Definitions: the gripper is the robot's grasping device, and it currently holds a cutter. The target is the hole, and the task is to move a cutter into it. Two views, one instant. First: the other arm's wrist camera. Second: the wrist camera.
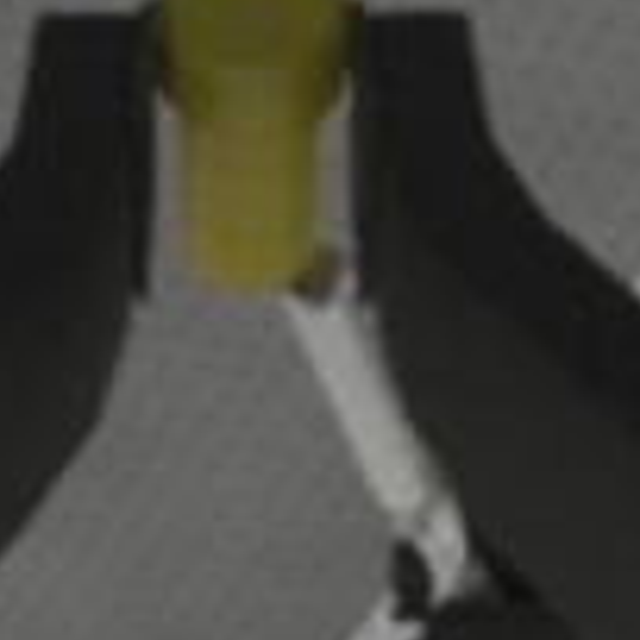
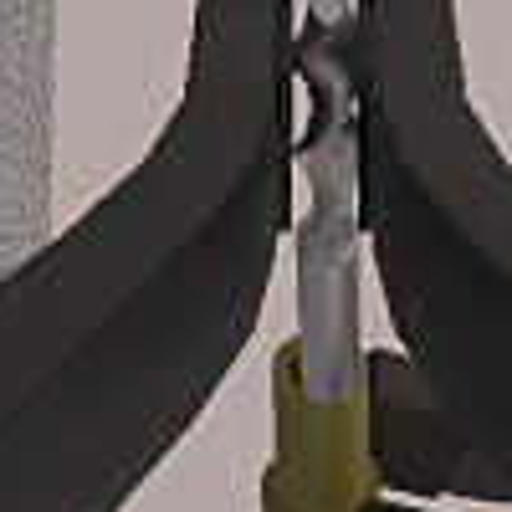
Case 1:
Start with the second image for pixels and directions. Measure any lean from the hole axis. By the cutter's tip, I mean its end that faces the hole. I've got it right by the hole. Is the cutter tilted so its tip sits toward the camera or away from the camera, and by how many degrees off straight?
Tip away from the camera, 17°

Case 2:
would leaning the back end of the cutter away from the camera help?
yes

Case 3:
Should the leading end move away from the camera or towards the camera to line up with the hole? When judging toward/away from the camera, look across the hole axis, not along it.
away

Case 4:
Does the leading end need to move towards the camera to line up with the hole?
no
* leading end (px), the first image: (312, 274)
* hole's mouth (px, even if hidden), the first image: (248, 235)
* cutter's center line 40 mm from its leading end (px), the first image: (438, 548)
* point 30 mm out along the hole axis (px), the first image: (243, 467)
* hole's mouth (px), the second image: (320, 366)
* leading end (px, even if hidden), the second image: (330, 379)
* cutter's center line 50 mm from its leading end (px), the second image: (325, 102)
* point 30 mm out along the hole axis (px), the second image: (318, 139)
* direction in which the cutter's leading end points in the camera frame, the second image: [0.02, 0.65, 0.76]
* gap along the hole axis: 3 mm
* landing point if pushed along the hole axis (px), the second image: (330, 403)
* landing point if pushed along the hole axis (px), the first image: (314, 245)

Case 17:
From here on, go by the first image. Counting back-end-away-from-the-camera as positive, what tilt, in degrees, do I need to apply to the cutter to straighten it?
-2 degrees
